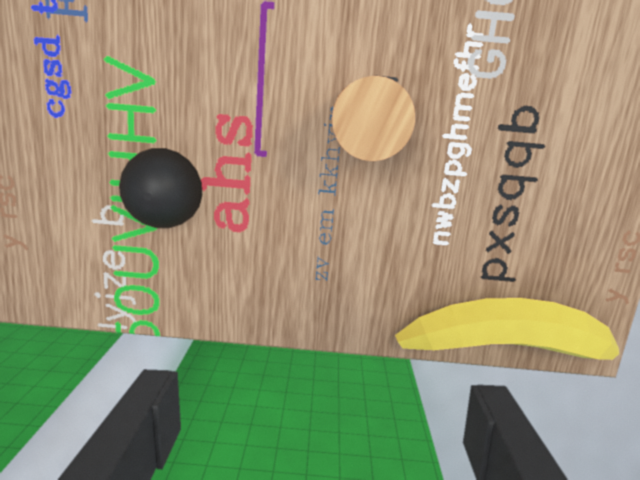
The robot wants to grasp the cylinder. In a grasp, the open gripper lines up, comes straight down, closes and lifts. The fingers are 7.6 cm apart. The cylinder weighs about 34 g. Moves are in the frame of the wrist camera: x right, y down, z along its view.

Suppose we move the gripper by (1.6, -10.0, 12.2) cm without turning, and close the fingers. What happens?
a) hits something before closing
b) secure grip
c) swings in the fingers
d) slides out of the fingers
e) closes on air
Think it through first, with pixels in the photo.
Open fingertips: (278, 130) and (424, 136)
Their height above the table: 2.0 cm
Way in: clear.
The fingers overlap it by 3.5 cm from their tips.
Width at the pads: 3.6 cm
Once gripped, the pads press on it head-on.
Weight: about 34 g
Center of mass: (369, 116), 1.0 cm horizontally from the middle of where it's gripped
The pads can hold that.
Answer: b
